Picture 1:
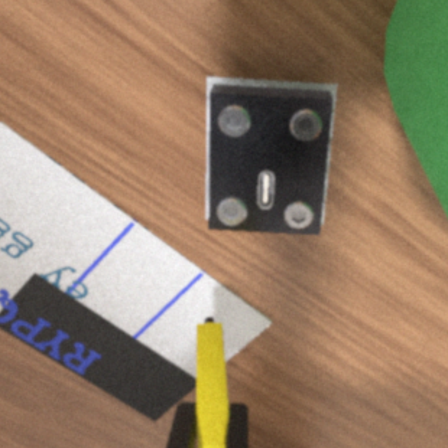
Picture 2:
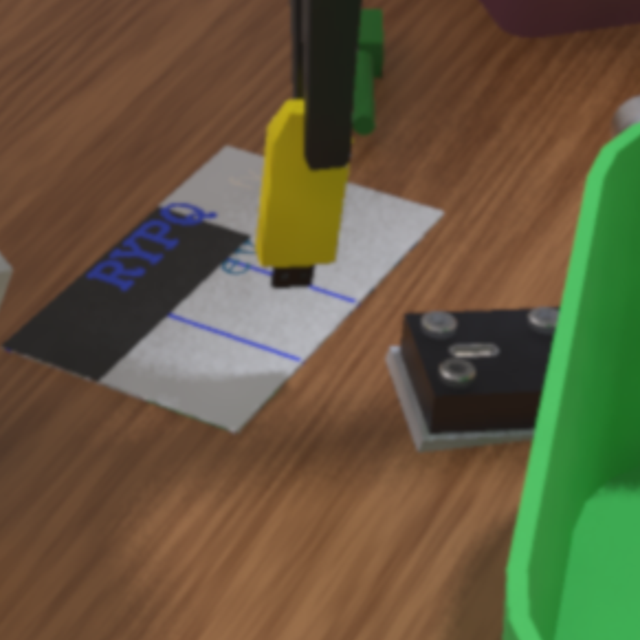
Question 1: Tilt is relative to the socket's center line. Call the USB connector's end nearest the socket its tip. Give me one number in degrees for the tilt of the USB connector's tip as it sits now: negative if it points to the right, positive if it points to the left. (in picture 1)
+7°

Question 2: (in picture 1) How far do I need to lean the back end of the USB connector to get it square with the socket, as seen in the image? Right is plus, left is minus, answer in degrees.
-7°

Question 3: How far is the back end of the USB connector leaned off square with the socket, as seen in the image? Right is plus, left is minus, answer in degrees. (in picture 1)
7°

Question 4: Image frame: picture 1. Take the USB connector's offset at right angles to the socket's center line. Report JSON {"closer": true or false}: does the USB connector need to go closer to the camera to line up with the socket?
{"closer": true}

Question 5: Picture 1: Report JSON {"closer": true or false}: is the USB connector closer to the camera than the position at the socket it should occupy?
{"closer": false}

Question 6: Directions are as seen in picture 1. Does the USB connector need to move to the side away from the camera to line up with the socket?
No

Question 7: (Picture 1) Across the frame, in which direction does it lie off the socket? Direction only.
left

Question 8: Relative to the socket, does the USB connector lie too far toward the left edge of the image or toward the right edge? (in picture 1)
It lies too far toward the left edge.

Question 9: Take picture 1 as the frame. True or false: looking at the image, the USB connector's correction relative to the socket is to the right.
True
